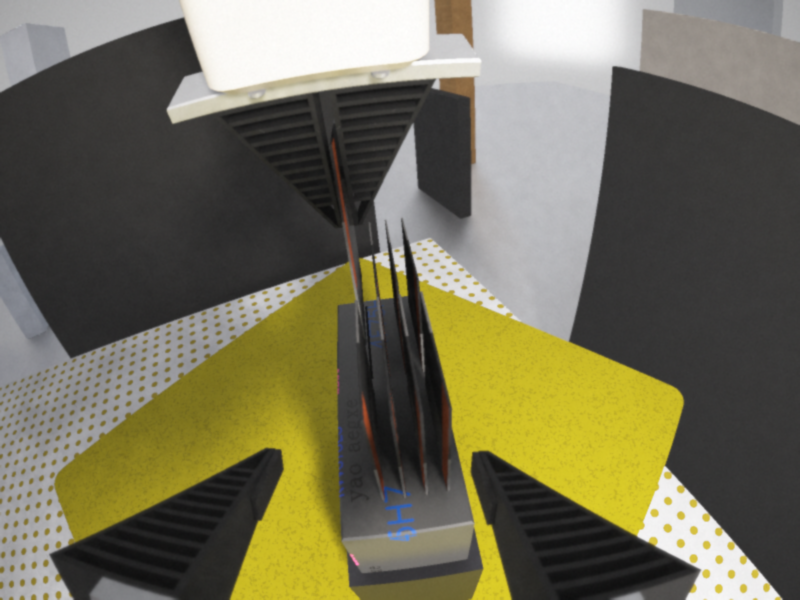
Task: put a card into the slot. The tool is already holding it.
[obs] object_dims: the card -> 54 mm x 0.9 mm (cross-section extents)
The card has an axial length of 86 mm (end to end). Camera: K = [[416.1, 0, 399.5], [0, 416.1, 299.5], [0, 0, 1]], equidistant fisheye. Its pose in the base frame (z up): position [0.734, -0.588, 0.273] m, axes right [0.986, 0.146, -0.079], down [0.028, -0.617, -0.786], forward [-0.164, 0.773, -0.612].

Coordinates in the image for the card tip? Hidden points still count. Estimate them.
[363, 306]
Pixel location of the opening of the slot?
[368, 339]
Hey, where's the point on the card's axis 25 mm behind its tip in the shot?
[355, 262]
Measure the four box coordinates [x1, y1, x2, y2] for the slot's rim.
[365, 307, 373, 377]
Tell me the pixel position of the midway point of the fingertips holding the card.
[348, 220]
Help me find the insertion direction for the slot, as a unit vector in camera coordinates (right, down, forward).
[0.08, 0.79, 0.61]
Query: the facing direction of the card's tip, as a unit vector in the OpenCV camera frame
[0.08, 0.79, 0.61]
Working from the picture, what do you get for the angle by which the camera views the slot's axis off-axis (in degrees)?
47
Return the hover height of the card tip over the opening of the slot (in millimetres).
21.3
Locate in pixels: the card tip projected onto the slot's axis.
[363, 306]
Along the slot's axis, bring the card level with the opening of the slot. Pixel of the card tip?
[368, 339]
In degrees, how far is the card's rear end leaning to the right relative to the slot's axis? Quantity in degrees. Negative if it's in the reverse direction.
0
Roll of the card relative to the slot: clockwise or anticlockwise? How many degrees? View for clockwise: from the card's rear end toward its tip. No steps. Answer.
0°
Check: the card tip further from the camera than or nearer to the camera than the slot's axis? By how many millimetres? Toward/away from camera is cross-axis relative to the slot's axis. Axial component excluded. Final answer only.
0.1 mm further
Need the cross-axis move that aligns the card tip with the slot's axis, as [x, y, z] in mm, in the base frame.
[0.0, -0.1, 0.0]
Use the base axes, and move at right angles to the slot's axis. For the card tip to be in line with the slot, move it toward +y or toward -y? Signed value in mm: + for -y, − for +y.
0.1
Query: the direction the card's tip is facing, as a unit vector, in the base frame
[0.00, 0.00, -1.00]
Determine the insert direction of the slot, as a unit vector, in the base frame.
[0.00, 0.00, -1.00]
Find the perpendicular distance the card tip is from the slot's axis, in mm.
0.1
